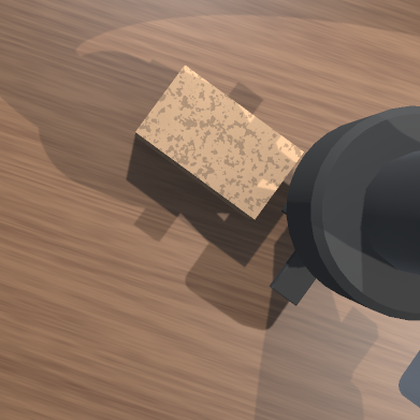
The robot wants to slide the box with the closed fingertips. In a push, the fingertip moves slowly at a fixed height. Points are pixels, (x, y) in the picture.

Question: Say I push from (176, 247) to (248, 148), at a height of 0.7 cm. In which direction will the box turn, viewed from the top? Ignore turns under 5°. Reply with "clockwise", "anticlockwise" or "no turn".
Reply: anticlockwise
